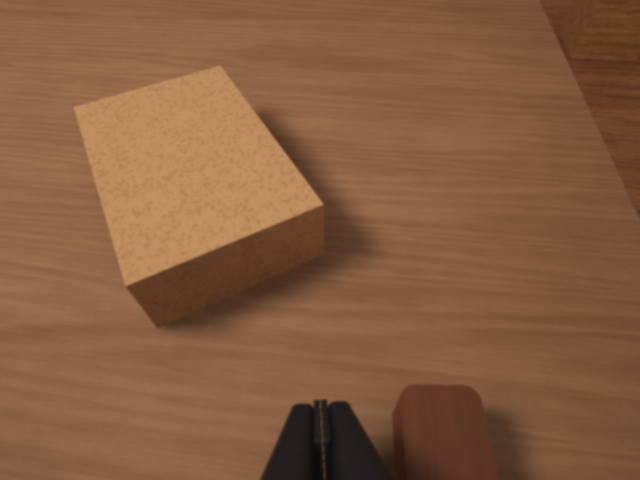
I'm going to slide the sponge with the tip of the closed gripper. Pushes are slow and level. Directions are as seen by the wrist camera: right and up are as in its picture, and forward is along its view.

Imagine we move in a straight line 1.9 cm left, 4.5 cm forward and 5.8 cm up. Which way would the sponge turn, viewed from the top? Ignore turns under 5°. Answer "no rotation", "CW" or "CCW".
CCW
